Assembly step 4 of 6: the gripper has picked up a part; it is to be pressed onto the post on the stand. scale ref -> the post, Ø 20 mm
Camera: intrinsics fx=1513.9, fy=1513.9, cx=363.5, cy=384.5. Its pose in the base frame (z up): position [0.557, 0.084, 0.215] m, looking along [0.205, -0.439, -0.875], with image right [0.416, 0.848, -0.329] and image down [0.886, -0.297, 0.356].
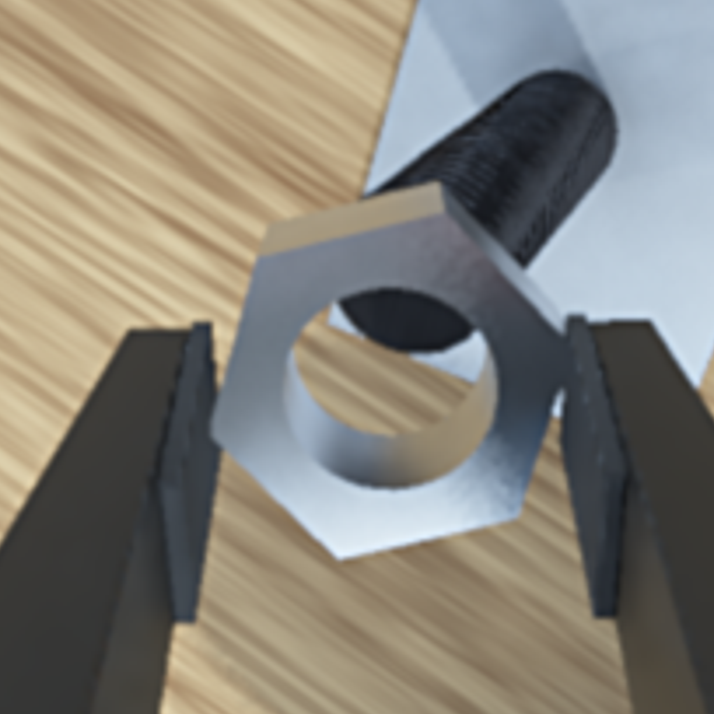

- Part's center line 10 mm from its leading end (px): (389, 370)
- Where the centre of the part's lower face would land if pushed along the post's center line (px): (406, 326)

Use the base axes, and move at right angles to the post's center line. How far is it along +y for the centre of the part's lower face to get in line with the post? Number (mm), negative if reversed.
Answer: 3

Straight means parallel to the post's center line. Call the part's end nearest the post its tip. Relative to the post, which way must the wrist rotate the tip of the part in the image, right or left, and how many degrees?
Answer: Right, 19 degrees

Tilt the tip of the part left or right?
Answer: Right
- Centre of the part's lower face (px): (389, 344)
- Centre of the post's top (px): (406, 275)

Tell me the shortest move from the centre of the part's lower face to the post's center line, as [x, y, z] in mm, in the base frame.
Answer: [-5.3, 2.6, 0.0]

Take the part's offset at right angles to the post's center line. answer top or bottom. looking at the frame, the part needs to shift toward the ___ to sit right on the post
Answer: top

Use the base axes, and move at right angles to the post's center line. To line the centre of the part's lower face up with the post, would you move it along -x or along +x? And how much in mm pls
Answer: -x, 5 mm
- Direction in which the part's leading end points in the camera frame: [0.01, -0.30, 0.95]
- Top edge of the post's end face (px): (407, 196)

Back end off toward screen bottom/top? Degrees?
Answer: Toward screen top, 5°

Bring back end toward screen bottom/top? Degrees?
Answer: Toward screen bottom, 5°

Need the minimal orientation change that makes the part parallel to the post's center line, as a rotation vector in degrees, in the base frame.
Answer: [19, -4, 0]
